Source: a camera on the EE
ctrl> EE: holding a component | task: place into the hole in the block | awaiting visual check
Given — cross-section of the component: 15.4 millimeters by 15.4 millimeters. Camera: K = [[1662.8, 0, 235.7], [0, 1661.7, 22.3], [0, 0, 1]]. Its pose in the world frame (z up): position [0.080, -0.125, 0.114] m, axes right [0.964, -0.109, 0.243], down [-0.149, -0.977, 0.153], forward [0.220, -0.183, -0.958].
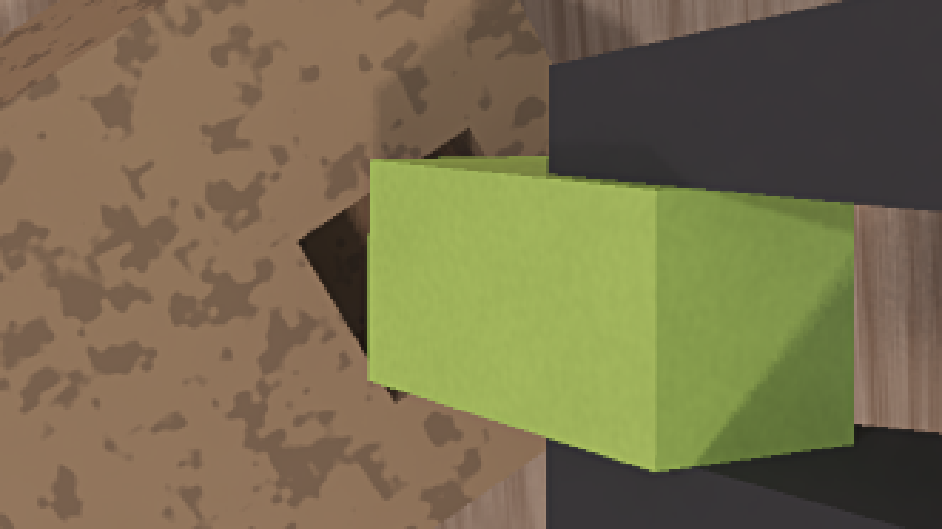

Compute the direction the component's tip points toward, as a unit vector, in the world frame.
[-0.27, -0.13, -0.96]

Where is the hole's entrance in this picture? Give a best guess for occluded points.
[431, 266]

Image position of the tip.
[458, 264]

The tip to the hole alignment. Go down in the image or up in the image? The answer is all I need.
down

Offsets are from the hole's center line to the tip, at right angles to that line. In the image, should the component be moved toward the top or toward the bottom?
Bottom

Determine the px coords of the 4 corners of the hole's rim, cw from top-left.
[296, 241], [469, 126], [561, 291], [395, 404]

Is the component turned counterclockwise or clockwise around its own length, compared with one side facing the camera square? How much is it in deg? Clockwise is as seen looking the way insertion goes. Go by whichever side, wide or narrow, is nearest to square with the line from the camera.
11.4° counterclockwise

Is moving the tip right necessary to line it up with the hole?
yes

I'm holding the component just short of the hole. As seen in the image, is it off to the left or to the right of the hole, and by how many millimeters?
To the left, 1 mm

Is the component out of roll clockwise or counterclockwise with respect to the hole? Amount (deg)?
34.9° clockwise

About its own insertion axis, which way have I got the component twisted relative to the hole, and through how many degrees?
Clockwise, through 34.9 degrees.

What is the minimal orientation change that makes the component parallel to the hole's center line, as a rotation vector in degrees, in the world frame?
[7, -15, 0]

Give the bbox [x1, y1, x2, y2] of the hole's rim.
[296, 126, 561, 404]

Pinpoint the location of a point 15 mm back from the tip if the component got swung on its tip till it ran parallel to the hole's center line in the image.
[546, 333]

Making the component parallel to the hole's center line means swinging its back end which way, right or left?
left

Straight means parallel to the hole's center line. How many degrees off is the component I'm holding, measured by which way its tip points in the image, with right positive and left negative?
-14.4°

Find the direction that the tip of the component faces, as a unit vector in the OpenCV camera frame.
[-0.47, 0.02, 0.88]

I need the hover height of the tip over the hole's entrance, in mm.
9

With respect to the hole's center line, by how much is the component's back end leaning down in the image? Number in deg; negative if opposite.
-8.9

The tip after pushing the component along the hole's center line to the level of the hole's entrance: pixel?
[417, 232]

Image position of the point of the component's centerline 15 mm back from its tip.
[596, 291]

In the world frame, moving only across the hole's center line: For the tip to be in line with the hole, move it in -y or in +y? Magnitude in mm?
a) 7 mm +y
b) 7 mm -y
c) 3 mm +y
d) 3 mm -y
d
